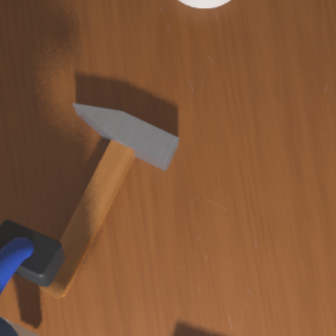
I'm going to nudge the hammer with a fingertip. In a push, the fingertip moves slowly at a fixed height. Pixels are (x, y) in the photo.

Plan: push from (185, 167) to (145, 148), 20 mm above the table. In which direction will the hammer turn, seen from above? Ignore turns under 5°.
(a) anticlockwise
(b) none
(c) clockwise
b
